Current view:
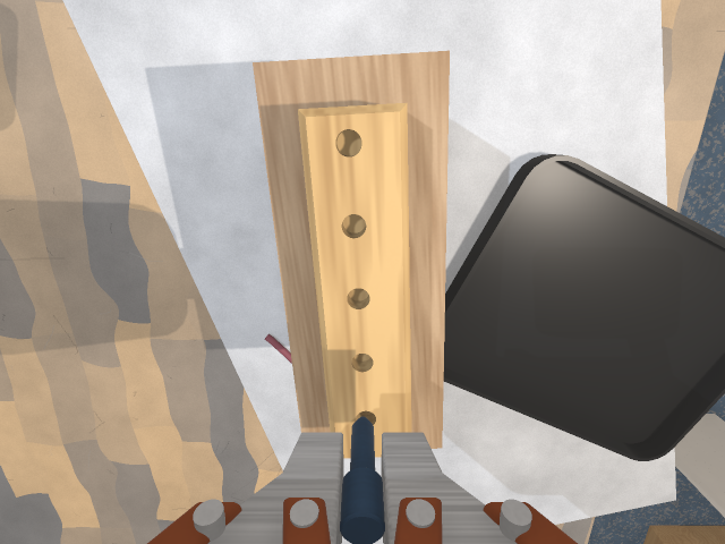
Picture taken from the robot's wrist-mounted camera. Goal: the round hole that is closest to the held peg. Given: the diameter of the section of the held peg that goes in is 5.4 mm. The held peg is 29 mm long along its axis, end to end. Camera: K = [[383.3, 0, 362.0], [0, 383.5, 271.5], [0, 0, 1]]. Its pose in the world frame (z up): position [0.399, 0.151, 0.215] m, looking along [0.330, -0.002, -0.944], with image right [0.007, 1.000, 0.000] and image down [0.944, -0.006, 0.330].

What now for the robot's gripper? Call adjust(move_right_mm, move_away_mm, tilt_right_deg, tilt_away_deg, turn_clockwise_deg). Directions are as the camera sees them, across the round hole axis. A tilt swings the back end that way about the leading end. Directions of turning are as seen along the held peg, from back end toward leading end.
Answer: adjust(-0.1, -4.1, 0, 0, 0)

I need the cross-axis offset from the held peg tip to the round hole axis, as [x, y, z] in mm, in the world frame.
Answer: [-4.1, -0.1, 0.0]

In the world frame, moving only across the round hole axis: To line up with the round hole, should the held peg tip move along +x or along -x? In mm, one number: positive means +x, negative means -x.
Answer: -4

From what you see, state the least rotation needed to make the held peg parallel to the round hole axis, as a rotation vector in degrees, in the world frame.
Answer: [0, 0, 0]

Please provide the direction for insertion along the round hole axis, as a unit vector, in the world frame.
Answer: [0.00, 0.00, -1.00]
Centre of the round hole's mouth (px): (362, 362)
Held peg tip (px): (362, 419)
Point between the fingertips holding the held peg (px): (362, 465)
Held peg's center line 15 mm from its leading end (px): (362, 467)
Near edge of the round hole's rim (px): (362, 353)
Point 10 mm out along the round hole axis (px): (362, 383)
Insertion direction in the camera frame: [0.00, -0.33, 0.94]
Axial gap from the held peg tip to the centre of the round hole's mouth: 19 mm
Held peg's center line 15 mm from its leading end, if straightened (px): (362, 467)
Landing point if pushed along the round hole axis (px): (362, 374)
